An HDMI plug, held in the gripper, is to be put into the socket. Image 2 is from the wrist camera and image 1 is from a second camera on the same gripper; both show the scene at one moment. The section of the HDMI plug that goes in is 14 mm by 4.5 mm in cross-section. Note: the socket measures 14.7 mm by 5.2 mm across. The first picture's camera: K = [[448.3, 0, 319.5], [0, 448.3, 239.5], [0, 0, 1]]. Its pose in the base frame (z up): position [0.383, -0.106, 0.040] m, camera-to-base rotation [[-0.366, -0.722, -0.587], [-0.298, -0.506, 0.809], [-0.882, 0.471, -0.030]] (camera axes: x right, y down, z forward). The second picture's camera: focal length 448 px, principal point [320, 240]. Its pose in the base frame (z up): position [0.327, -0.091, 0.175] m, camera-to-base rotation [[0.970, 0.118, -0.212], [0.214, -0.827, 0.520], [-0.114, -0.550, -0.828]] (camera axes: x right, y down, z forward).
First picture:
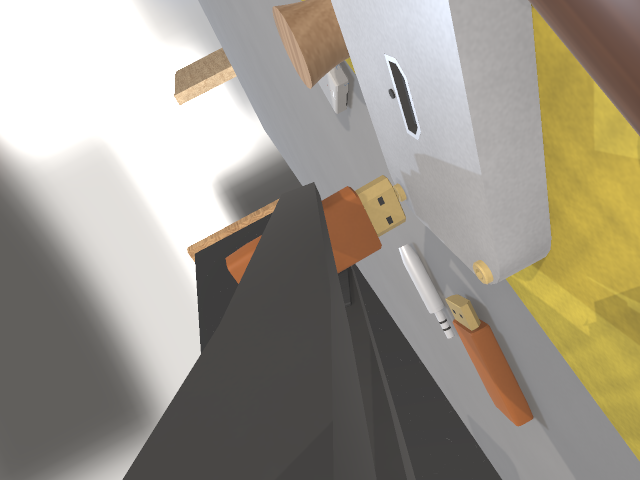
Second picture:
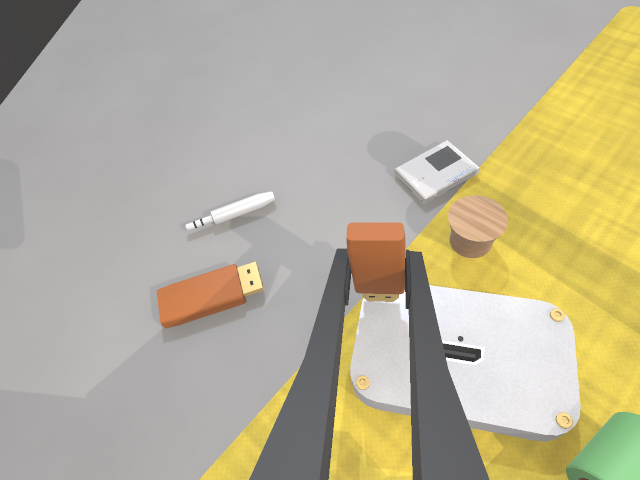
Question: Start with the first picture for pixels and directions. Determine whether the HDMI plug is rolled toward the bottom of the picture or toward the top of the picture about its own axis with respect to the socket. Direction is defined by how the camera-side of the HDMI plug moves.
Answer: up

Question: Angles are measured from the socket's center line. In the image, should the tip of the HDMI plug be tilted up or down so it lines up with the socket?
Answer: down

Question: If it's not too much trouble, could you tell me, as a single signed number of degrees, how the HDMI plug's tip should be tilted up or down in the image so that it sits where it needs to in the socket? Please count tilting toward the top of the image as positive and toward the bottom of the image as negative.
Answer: -2°

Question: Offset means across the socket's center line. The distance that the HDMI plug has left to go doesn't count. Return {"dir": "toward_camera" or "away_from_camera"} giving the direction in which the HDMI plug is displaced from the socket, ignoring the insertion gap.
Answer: {"dir": "away_from_camera"}

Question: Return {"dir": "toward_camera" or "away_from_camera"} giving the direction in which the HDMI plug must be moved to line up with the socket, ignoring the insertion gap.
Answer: {"dir": "toward_camera"}

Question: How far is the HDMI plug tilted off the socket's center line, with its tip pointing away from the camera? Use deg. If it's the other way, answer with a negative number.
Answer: -1
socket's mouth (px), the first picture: [405, 100]
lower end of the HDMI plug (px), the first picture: [396, 199]
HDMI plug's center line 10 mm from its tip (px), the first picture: [362, 218]
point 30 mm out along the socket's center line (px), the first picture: [263, 174]
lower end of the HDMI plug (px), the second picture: [380, 296]
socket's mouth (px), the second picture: [459, 352]
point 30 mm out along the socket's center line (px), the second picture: [473, 319]
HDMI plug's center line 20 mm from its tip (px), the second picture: [378, 271]
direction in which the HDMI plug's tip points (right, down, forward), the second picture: [0.15, 0.55, 0.82]
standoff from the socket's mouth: 3.2 mm
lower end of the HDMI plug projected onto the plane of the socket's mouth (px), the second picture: [380, 300]
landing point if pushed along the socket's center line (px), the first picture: [407, 193]
